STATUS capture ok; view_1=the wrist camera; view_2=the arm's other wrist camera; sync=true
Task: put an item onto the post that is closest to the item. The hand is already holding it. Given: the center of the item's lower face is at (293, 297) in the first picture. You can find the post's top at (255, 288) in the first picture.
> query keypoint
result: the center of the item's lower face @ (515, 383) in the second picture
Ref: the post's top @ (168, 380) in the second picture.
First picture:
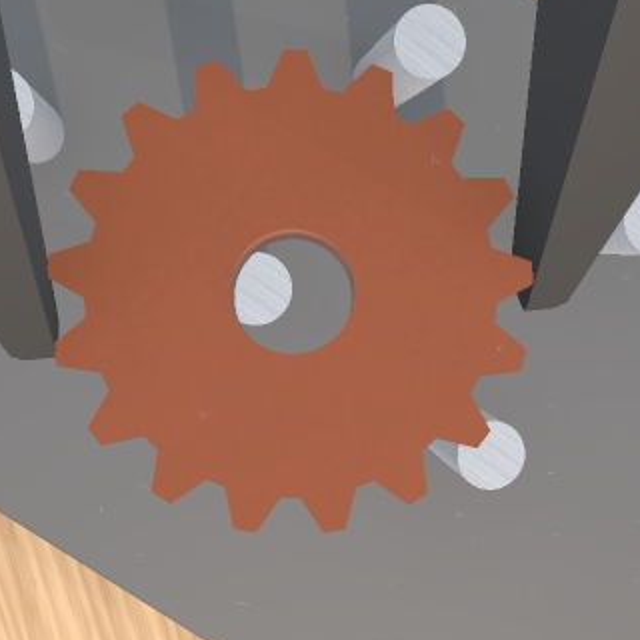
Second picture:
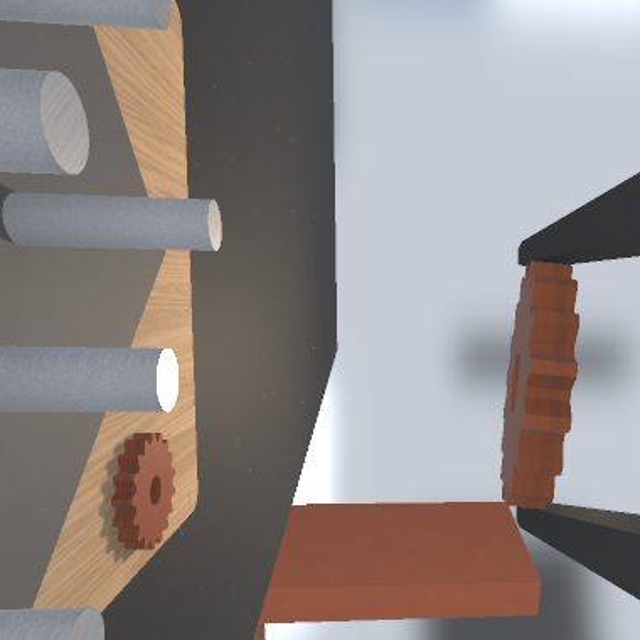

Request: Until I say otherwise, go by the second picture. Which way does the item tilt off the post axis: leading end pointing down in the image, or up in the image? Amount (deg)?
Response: 5° up
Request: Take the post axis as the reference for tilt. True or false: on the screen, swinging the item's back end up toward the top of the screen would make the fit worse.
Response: False
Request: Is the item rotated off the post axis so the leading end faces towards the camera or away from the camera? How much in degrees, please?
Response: 8° away
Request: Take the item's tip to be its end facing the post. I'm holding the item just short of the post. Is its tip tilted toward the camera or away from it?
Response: Away from the camera.
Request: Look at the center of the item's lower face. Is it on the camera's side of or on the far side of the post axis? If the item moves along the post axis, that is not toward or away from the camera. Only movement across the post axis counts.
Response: Camera's side
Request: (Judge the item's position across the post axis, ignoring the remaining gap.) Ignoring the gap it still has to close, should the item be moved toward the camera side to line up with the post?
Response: No
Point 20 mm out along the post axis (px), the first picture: (263, 293)
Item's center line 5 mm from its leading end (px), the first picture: (292, 294)
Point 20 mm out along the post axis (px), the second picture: (265, 380)
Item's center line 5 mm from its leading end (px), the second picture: (537, 385)
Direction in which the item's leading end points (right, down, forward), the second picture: [-0.99, -0.10, 0.04]
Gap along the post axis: 74 mm
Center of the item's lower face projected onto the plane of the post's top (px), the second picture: (164, 380)
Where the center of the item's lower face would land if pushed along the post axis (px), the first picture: (253, 277)
